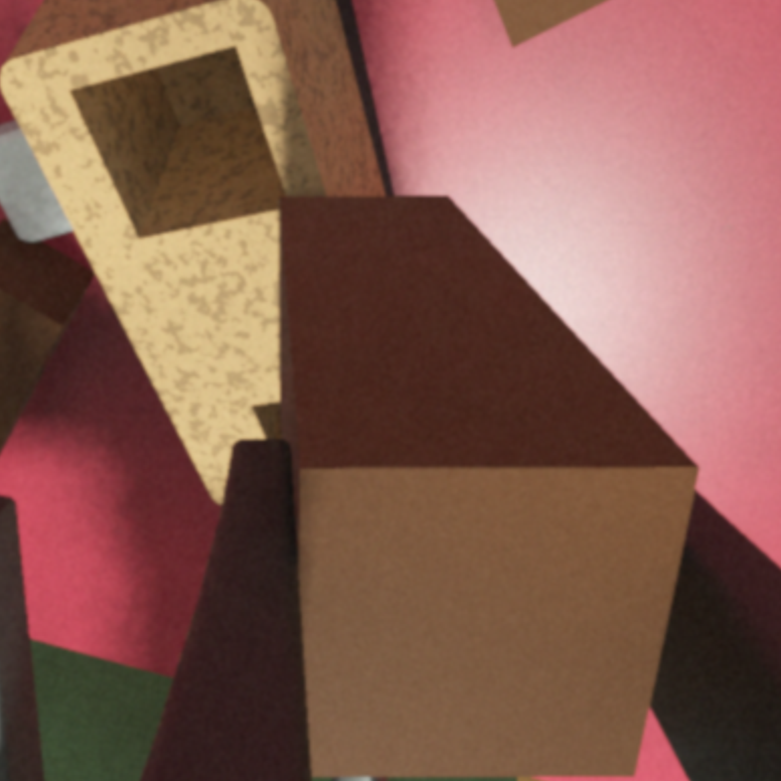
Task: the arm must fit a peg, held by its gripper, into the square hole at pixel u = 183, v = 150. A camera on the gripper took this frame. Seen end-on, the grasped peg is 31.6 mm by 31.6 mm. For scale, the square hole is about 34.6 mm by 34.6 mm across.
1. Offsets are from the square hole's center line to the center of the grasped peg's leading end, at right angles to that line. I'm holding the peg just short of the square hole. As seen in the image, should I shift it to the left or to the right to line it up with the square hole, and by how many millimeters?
To the left, 39.6 mm
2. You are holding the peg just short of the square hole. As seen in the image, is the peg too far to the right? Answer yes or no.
Yes
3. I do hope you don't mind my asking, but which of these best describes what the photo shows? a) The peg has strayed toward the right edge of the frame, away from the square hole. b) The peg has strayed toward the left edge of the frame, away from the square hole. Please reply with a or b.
a
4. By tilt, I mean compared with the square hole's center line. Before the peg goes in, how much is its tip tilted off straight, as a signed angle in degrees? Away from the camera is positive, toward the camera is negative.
+24°
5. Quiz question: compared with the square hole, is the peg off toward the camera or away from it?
Away from it
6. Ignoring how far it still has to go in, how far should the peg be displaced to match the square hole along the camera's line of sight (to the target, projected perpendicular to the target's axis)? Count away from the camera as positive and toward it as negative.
-5.5 mm
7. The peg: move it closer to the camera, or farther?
Closer
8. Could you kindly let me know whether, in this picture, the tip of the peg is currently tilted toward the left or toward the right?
The tip is tilted toward the left.
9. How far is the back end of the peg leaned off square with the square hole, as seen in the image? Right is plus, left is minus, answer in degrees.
3°
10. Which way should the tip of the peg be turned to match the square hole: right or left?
Right
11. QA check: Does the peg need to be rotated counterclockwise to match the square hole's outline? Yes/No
Yes
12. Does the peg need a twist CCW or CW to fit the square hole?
It needs a 16° twist CCW.
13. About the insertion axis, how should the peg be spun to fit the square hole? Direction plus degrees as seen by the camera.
CCW 16°
